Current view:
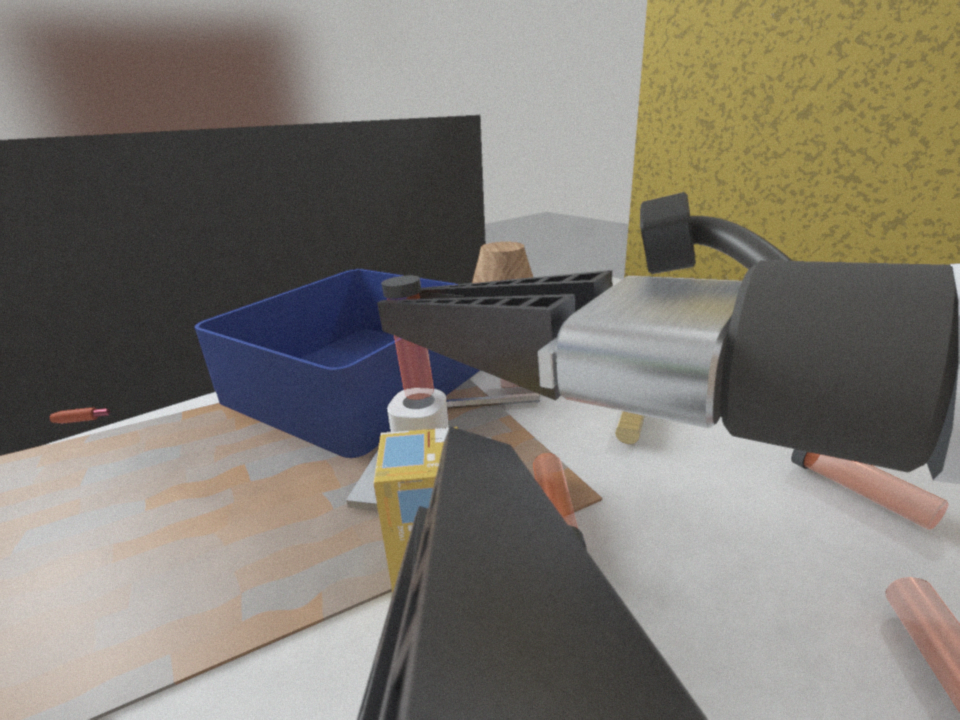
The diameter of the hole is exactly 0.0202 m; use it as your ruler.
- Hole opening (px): (418,401)
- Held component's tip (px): (419,393)
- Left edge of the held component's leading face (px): (406,396)
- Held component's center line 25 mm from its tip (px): (413,357)
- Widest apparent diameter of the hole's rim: 33 px
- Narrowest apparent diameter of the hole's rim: 16 px
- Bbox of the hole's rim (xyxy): [402, 392, 434, 409]
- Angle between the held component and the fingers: 89 deg
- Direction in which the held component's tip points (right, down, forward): [0.10, 0.91, 0.40]
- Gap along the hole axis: 2.6 mm
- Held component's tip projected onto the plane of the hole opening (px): (420,397)
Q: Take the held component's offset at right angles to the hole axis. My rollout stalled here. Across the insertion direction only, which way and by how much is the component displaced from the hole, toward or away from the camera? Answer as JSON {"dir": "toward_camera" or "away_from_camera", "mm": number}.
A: {"dir": "away_from_camera", "mm": 4.1}
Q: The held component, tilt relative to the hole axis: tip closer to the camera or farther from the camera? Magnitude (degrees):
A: 3 deg closer
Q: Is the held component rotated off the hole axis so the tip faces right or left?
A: Right
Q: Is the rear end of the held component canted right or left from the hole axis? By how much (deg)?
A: 3 deg left
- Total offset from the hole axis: 4.2 mm
